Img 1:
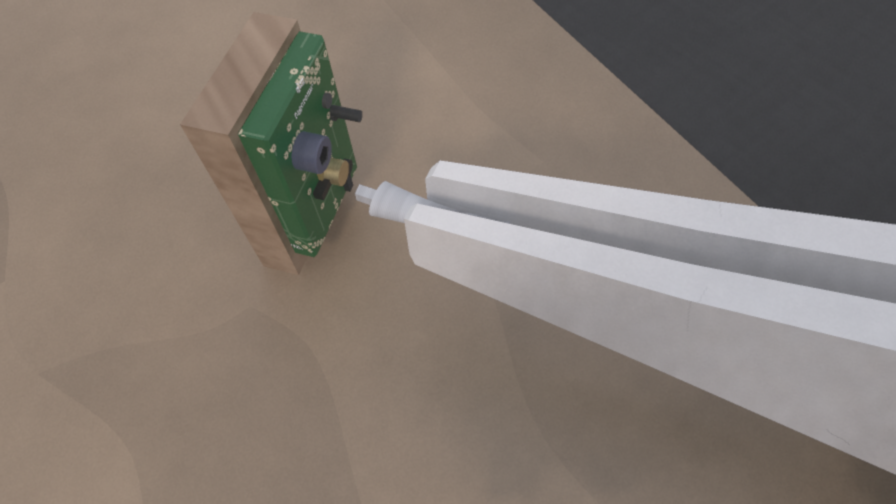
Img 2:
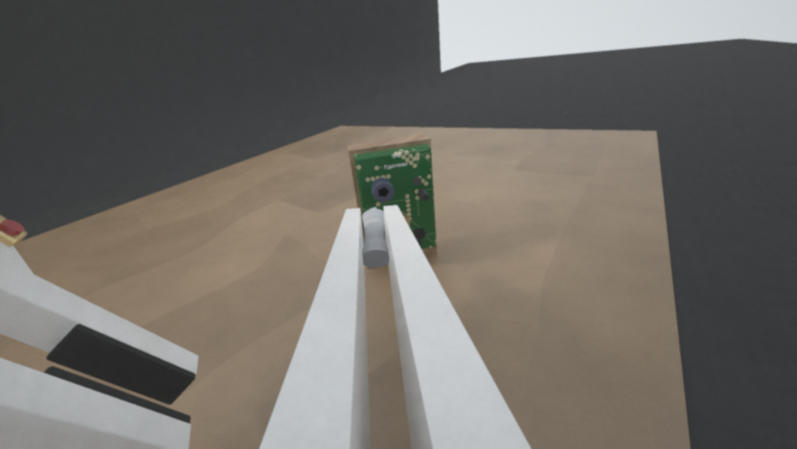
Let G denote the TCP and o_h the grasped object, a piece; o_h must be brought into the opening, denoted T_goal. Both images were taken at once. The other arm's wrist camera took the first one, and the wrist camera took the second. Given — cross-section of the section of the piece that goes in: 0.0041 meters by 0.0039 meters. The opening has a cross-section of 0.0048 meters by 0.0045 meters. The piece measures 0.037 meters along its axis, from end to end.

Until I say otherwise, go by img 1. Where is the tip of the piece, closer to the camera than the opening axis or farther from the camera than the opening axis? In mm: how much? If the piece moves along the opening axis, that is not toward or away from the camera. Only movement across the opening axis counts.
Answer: Closer, 0.5 mm
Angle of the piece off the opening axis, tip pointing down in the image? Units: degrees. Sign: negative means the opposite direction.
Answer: -6
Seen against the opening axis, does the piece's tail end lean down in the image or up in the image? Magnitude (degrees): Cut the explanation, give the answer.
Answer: Down, 6 deg
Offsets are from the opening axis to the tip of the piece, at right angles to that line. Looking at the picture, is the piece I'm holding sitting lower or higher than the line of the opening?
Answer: lower
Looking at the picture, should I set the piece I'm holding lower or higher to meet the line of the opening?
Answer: higher
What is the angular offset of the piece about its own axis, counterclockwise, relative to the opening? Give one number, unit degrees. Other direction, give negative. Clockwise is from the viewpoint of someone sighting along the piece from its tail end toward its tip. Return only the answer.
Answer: -3
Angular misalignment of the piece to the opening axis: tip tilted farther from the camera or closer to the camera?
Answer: Farther
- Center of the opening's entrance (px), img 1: (324,155)
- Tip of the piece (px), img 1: (359,191)
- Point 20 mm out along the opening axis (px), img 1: (401,171)
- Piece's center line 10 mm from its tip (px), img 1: (396,204)
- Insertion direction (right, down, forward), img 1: [-0.96, -0.22, 0.18]
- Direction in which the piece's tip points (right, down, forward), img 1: [-0.92, -0.32, 0.23]
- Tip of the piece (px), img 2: (374,211)
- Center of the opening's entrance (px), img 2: (383,192)
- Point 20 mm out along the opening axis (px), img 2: (391,210)
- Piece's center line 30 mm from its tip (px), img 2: (375,247)
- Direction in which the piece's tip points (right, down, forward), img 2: [-0.05, -0.44, 0.89]
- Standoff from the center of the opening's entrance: 10.8 mm
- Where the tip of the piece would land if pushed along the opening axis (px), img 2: (371,201)
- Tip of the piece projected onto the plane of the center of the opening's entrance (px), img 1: (318,182)
